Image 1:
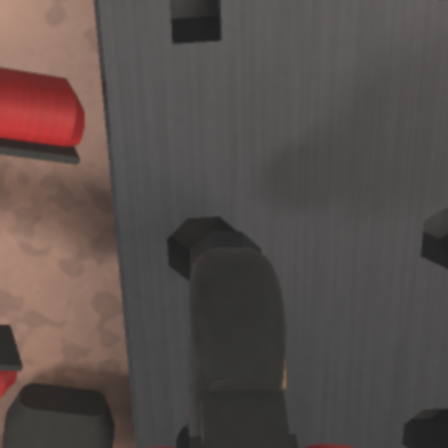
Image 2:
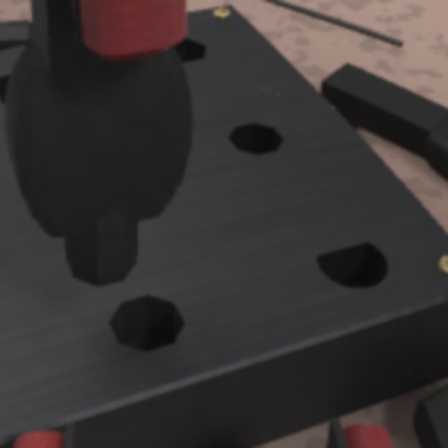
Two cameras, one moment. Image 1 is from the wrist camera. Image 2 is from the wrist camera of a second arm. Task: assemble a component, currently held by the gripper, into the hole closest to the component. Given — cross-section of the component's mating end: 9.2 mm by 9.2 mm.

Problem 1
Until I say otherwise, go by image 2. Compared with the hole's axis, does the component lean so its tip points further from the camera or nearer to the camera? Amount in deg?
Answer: 0°

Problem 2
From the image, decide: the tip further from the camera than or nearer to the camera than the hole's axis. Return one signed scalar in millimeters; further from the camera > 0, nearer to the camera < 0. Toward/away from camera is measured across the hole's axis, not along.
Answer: 0

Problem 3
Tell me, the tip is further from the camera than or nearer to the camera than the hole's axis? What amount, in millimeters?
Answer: 0 mm

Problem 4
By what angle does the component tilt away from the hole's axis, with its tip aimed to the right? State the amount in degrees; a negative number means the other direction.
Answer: -2

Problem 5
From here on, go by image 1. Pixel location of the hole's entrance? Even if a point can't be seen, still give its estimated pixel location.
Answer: (204, 250)

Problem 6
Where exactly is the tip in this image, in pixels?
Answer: (225, 260)

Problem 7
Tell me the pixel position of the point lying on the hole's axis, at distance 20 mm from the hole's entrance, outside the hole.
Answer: (211, 328)

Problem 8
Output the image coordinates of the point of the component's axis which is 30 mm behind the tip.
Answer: (238, 410)

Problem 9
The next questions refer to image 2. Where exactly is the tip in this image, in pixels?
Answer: (101, 262)

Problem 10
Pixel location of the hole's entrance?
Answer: (147, 322)

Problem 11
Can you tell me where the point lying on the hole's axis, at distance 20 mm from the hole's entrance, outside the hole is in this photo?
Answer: (144, 223)

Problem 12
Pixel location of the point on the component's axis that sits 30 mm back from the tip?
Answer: (98, 77)

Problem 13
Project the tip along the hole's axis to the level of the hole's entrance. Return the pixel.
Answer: (106, 322)

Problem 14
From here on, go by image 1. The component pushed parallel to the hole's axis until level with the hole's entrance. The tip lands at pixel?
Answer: (220, 213)

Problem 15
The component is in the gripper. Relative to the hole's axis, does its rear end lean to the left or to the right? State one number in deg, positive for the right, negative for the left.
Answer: -1

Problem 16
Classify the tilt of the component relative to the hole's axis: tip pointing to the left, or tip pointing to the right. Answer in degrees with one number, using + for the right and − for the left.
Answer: 1
